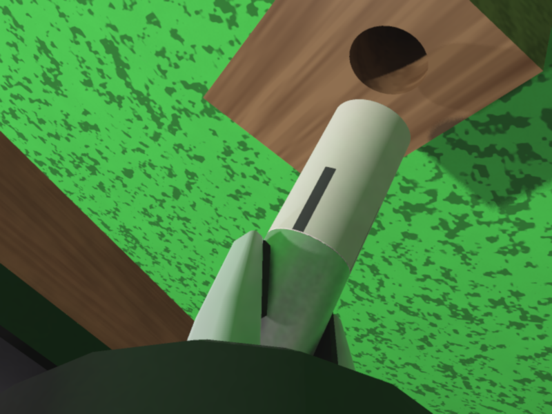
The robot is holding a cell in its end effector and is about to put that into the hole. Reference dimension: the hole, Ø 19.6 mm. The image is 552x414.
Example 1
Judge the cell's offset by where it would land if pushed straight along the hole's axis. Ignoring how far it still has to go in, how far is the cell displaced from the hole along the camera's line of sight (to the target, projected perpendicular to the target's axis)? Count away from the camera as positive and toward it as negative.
+3 mm
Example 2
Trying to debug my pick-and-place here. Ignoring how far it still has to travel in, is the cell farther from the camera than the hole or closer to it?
Farther
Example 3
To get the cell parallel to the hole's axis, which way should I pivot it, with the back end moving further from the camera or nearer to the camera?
Nearer
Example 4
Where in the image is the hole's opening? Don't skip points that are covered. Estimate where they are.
[387, 61]
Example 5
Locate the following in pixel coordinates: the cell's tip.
[372, 128]
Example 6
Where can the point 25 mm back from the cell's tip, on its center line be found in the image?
[328, 214]
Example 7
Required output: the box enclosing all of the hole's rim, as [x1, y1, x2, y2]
[349, 25, 427, 94]
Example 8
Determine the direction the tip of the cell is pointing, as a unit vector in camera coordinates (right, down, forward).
[0.44, -0.78, 0.44]
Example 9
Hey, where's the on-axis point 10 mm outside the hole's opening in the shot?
[376, 86]
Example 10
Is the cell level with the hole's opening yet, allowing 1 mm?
No
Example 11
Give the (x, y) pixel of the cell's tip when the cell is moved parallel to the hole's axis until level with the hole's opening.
[395, 75]
